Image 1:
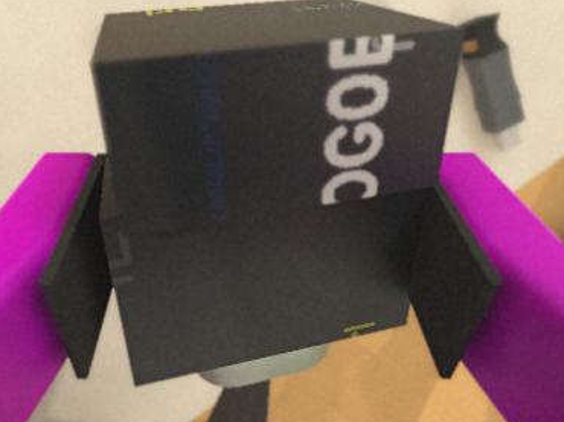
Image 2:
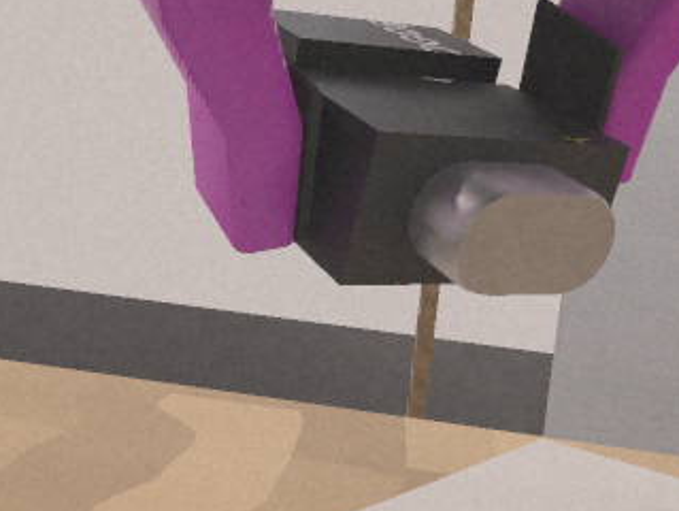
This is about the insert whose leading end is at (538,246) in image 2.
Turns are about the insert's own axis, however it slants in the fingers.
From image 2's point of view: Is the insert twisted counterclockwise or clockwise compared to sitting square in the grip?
clockwise
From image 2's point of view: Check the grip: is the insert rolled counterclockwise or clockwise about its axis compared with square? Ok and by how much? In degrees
clockwise, 13 degrees
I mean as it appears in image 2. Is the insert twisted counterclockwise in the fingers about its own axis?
no
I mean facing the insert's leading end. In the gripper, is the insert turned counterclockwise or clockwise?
clockwise
